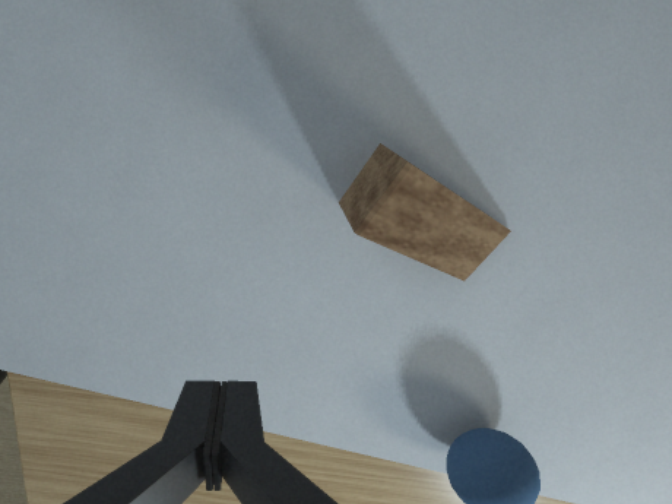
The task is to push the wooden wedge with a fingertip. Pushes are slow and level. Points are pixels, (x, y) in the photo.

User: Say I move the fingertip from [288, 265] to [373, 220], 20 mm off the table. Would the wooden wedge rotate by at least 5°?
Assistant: Yes
